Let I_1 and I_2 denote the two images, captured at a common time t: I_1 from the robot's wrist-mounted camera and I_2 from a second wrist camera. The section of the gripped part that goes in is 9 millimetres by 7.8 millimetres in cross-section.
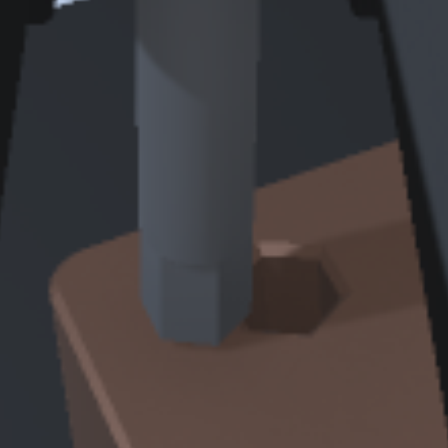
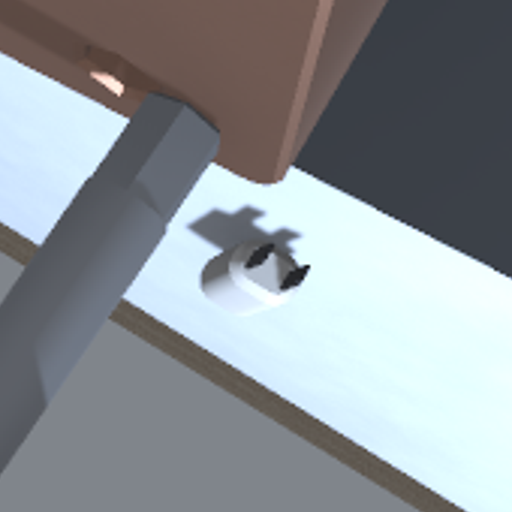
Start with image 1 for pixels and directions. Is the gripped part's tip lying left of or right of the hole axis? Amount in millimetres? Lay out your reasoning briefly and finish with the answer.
Tip at (195, 309), hole at (283, 287)
Gap along the axis ≈ 0.4 mm
Pushed straight in, it lands at (196, 313)
Its miss has a component of 89.6 px left
Scale that way ≈ 12.24 px/mm
Offset = 89.6 / 12.24 = 7.3 mm
So: Left, 7.3 mm
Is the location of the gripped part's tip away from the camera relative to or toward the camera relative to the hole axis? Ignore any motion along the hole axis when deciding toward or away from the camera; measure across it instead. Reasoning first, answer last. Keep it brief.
Image 1: tip at (195, 309), hole at (283, 287)
Image 2: tip at (186, 117), hole at (118, 75)
Let g be the gap along the axis, d the offset away from image 1's camera, and s the offset to the right in image 1
s ≈ -7.3 mm
In image 1 it looks -1.2 mm out along the axis: 0.68 g + 0.74 d + 0.02 s = -1.2
In image 2 it looks 0.2 mm out along the axis: 0.96 g + 0.29 d - 0.04 s = 0.2
Solving: g = 0.5 mm, d = -1.8 mm
So: Toward
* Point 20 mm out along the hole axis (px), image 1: (271, 106)
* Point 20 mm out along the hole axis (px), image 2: (11, 258)
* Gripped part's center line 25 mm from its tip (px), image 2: (36, 337)
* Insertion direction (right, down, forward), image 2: [0.50, -0.86, 0.01]
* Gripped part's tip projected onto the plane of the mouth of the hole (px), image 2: (189, 113)
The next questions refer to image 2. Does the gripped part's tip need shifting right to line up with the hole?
No
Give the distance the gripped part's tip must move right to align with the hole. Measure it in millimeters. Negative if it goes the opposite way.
-7.5
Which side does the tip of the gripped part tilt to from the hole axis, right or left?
Right
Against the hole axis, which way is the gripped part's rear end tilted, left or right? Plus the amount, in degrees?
Left, 4°
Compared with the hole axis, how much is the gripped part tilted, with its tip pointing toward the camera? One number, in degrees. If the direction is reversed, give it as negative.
-1
